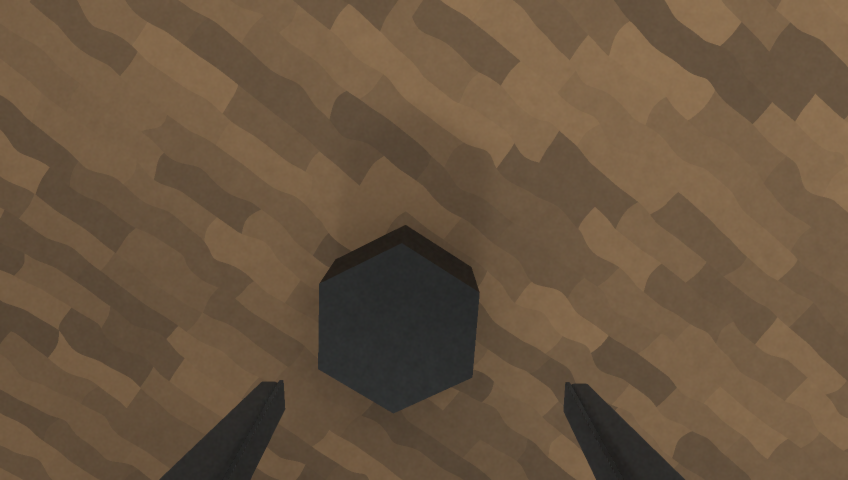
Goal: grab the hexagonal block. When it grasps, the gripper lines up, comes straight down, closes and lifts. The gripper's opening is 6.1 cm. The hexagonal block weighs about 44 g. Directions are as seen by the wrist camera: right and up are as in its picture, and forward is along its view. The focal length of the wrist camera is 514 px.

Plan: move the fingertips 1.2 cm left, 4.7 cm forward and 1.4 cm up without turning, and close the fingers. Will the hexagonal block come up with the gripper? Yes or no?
Yes

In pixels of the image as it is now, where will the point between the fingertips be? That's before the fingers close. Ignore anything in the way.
[384, 304]

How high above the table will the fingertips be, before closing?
1.6 cm

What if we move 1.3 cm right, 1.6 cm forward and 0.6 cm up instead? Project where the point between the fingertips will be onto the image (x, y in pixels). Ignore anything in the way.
[477, 351]

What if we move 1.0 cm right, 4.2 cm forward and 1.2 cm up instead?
[459, 314]

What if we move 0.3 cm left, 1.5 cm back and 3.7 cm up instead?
[410, 225]

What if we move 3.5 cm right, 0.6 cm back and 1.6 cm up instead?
[593, 325]
